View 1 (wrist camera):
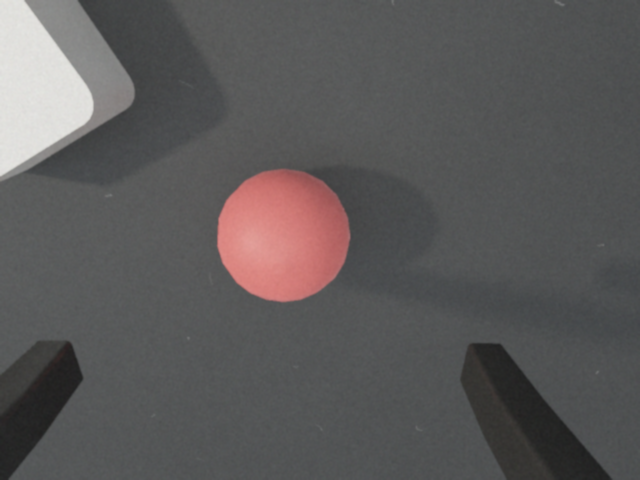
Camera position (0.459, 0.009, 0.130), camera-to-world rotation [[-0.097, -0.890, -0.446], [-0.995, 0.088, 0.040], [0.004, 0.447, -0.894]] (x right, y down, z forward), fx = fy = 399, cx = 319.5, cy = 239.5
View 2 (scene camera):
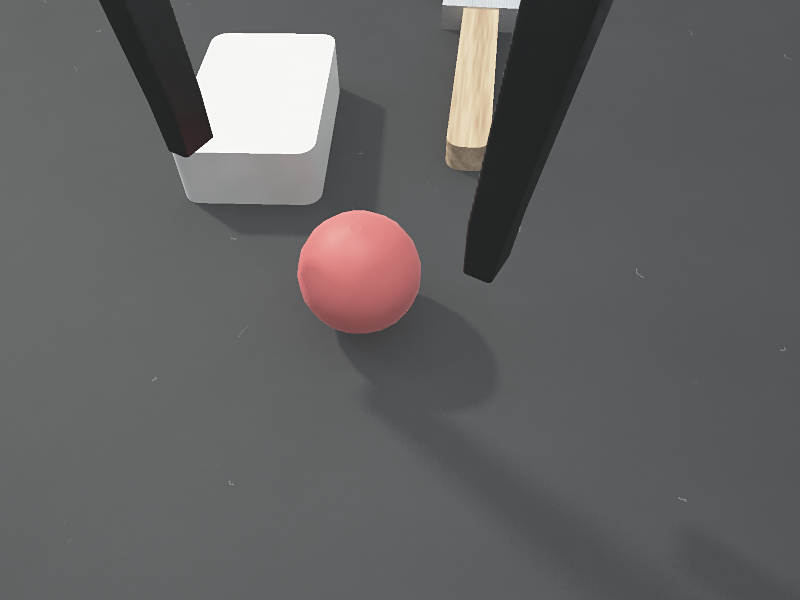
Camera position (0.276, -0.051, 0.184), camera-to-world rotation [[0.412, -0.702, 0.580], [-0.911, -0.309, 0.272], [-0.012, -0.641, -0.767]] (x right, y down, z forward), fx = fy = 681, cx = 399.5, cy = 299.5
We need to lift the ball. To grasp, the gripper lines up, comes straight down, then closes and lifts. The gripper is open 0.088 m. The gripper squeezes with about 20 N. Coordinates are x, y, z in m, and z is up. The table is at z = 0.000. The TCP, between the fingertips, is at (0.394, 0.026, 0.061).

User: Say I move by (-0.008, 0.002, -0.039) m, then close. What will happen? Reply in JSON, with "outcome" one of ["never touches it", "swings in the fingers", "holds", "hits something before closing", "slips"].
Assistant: {"outcome": "slips"}

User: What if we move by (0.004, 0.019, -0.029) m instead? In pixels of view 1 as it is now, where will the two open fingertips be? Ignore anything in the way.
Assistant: (65, 283) and (367, 285)
